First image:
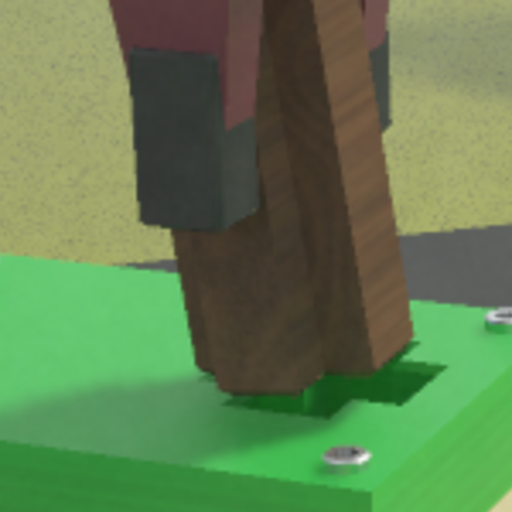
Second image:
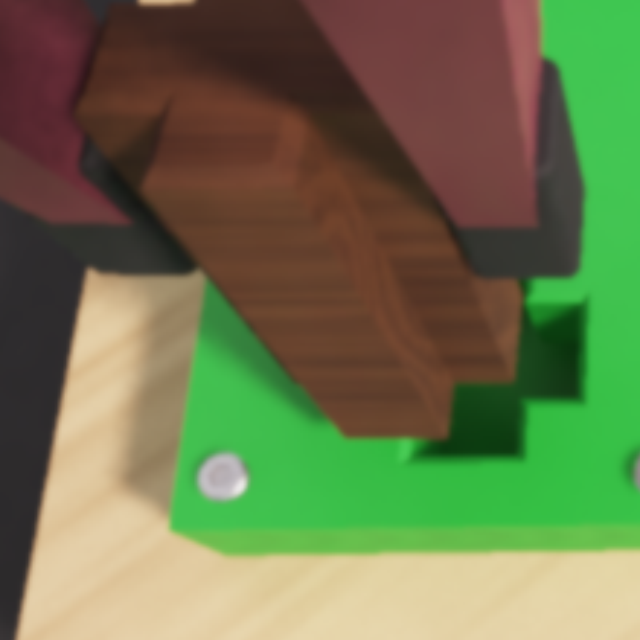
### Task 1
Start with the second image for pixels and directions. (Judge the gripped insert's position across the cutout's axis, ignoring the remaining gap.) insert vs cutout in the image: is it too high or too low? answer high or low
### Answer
low

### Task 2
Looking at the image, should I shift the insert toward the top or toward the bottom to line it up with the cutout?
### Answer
Shift it toward the top of the image.

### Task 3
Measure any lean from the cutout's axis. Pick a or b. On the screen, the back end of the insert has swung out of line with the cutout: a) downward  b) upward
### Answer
b

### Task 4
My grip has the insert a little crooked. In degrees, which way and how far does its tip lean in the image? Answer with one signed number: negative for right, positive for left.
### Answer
-2°

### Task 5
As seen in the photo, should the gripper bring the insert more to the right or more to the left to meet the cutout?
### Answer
It should bring it more to the right.

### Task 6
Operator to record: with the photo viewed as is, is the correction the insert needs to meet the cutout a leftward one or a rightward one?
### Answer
Rightward
